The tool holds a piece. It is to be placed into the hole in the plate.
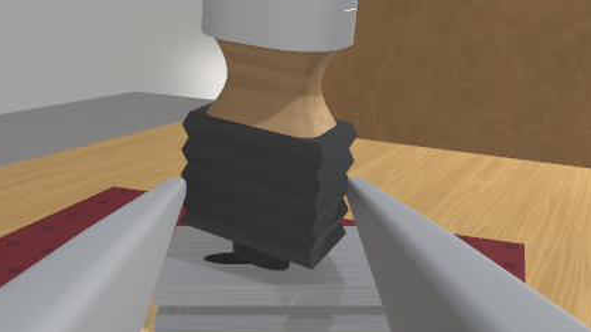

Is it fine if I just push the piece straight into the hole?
No. Swing the piece's top 4° to the left and 7° away from the viewer, pivoting on its lower end. Roll it 29° anticlockwise, as seen from its top. Shift the piece 0.67 cm to the left and 0.46 cm away from the viewer. Then push it straight in.
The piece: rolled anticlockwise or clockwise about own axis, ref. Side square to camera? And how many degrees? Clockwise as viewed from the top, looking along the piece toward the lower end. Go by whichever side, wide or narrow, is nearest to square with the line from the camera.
28° clockwise
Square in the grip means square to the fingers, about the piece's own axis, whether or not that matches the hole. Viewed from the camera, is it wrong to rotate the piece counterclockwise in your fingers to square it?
No
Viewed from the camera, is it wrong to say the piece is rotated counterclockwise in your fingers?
Yes
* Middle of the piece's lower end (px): [260, 259]
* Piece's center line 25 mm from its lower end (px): [266, 172]
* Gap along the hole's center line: 0.17 cm
